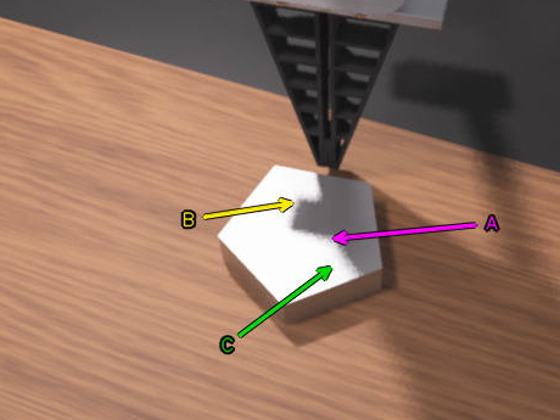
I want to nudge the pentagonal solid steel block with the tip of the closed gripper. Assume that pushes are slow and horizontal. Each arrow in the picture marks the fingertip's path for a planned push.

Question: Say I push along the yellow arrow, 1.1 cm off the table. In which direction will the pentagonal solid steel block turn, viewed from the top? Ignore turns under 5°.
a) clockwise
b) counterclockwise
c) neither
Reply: a

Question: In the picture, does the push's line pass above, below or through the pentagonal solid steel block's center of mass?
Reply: Above it

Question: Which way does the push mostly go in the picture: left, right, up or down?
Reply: right

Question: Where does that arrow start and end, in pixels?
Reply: From (205, 216) to (290, 203)
